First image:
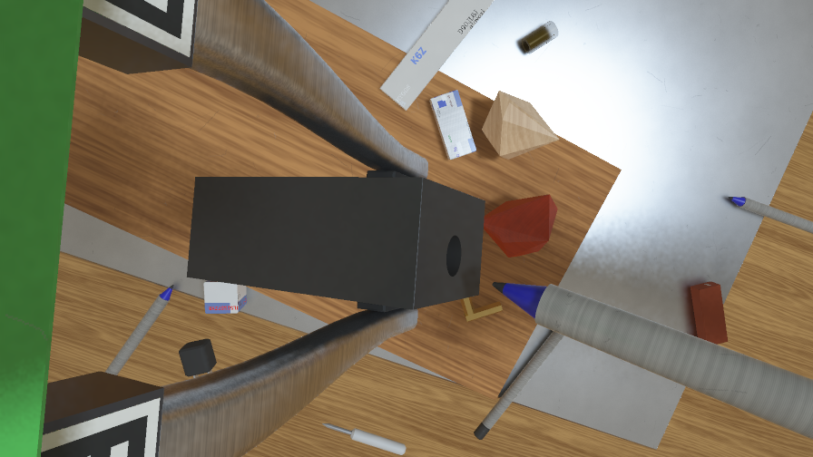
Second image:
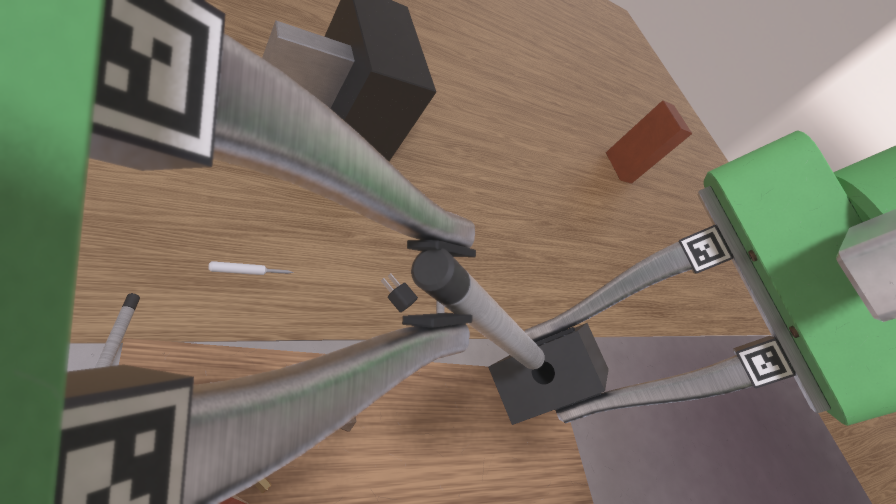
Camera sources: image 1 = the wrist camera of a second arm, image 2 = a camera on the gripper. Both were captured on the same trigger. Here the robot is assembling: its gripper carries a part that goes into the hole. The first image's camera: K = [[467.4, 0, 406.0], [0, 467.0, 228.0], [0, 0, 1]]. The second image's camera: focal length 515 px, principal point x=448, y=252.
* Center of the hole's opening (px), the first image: x=454, y=255
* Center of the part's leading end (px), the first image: x=493, y=283
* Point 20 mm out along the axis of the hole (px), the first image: x=528, y=262
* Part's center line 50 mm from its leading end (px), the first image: x=719, y=372
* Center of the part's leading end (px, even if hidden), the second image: x=537, y=362
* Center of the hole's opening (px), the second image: x=543, y=372
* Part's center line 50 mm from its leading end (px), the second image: x=515, y=342
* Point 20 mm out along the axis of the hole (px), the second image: x=536, y=379
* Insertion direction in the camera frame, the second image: [0.32, 0.08, 0.95]
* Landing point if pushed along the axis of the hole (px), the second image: x=541, y=359
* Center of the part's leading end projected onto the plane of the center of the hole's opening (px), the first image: x=449, y=279
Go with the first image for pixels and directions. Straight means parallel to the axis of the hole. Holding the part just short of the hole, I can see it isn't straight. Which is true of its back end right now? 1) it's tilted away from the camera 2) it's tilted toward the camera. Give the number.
2
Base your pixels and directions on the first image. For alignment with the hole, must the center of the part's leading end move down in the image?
No
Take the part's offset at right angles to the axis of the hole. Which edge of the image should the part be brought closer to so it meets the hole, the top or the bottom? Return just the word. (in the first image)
top
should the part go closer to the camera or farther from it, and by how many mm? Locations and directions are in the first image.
farther from the camera, 2 mm
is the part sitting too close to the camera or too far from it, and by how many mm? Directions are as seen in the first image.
too close to the camera, 2 mm
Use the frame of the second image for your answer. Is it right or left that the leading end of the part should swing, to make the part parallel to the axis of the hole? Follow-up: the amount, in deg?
Left, 1 deg
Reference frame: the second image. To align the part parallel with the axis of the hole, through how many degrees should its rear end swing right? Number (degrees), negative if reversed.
1
